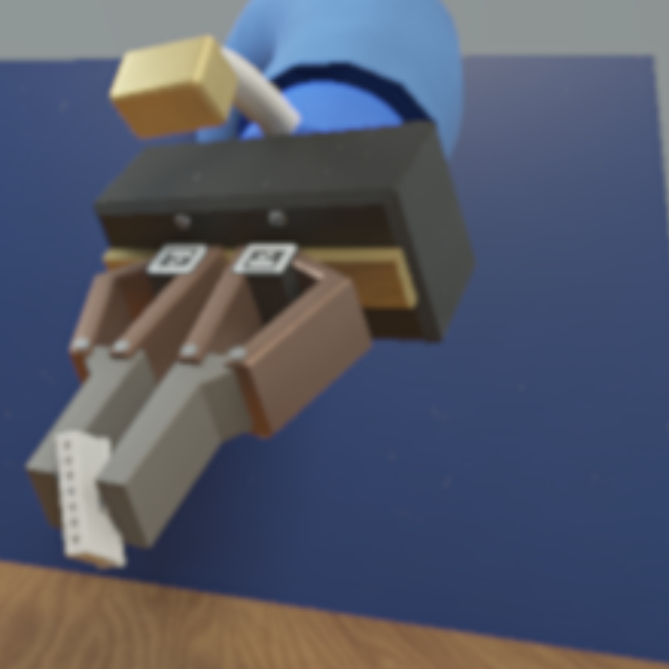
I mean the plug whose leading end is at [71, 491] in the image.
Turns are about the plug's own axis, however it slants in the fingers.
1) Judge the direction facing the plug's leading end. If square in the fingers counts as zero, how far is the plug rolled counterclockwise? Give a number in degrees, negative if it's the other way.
17
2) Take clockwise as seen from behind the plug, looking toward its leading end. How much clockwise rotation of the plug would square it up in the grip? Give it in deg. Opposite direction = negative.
-17
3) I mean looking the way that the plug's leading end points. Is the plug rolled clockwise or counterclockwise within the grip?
clockwise
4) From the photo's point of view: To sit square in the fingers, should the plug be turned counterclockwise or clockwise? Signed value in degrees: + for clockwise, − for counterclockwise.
17
